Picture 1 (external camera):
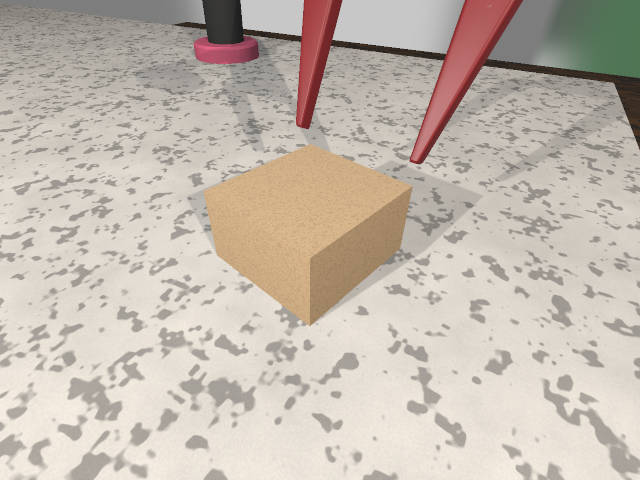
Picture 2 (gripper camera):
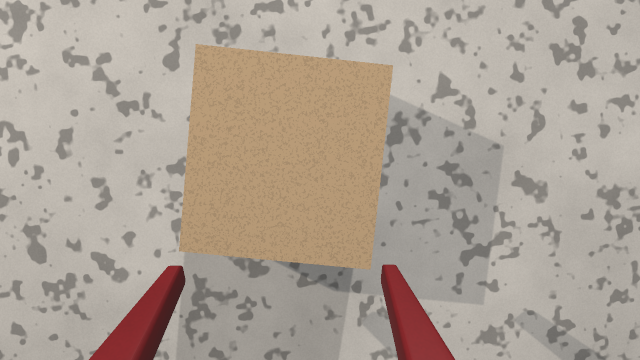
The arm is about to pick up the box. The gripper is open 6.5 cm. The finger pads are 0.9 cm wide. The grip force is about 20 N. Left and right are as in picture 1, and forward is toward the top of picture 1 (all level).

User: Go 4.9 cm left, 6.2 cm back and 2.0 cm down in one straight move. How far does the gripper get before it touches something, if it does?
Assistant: About 3.3 cm
